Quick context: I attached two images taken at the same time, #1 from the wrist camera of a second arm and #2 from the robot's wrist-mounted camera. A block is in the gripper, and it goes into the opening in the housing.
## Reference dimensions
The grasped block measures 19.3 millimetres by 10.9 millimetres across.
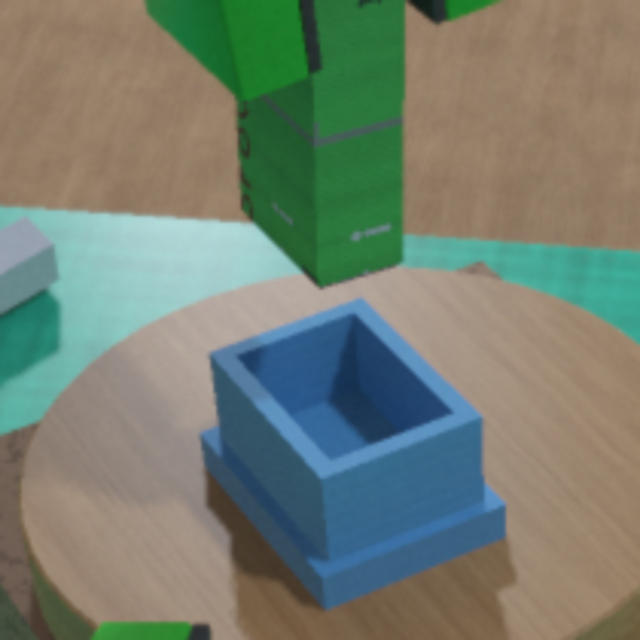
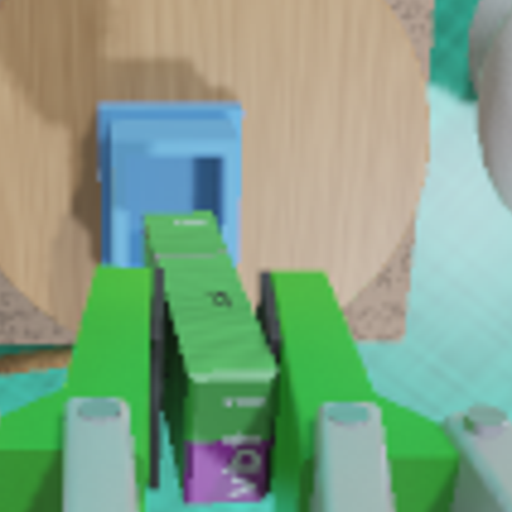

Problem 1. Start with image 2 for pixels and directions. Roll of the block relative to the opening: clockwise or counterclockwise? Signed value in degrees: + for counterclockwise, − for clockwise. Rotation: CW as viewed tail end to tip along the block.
0
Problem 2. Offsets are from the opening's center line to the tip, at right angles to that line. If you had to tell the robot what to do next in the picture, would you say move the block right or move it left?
I'd say move it right.
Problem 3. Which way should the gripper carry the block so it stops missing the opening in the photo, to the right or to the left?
It should carry it to the right.
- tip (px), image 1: [320, 242]
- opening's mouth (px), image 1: [342, 383]
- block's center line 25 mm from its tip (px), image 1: [316, 31]
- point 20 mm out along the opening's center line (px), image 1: [331, 239]
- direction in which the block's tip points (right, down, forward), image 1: [0.00, 0.68, 0.73]
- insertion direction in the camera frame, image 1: [0.06, 0.66, 0.75]
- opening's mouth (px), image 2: [175, 222]
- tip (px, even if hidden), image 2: [175, 265]
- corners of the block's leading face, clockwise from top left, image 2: [147, 216], [205, 214], [202, 313], [147, 315]
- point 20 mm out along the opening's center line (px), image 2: [183, 267]
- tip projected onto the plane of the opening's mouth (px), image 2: [168, 221]
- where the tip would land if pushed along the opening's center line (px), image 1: [332, 385]
